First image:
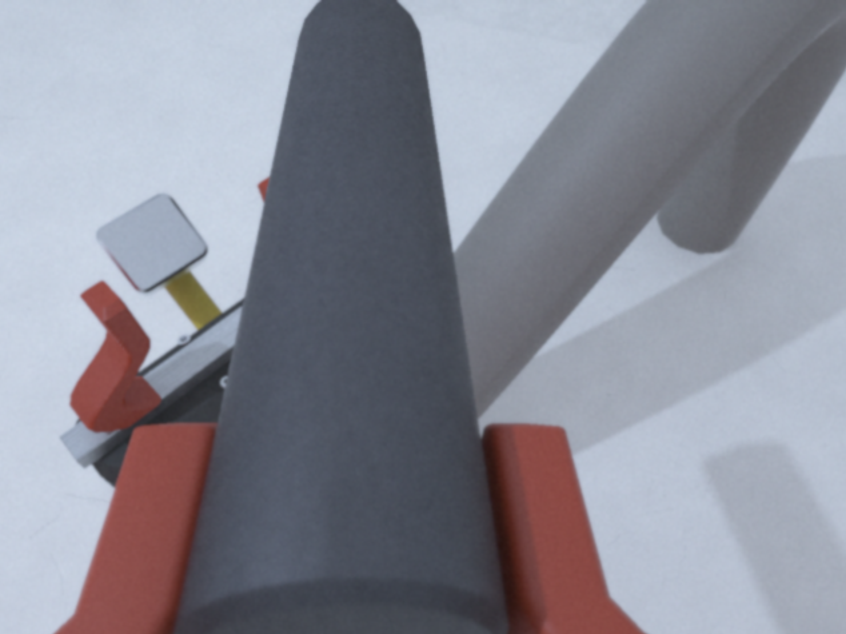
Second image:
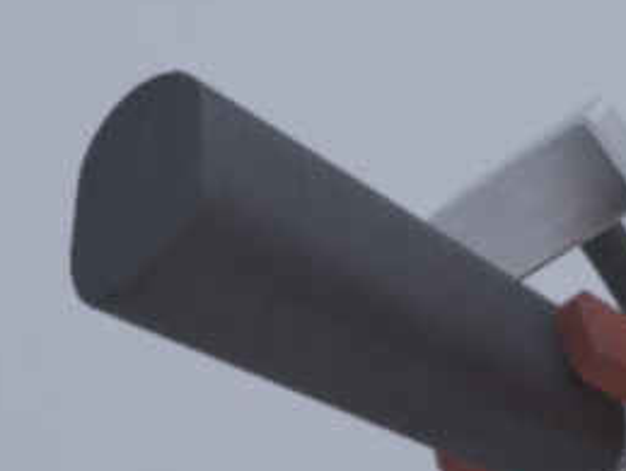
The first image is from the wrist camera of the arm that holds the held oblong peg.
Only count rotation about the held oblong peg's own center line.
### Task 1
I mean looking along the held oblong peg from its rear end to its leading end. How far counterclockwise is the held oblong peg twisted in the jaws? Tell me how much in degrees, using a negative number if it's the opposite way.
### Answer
+5.9

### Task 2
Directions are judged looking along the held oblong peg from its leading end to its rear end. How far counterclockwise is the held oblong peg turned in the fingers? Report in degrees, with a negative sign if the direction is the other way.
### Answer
-5.9

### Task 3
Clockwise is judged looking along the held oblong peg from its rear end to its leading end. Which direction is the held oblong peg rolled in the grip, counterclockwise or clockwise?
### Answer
Counterclockwise

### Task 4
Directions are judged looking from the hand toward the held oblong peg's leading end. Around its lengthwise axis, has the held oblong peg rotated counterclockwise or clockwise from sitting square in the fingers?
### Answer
Counterclockwise
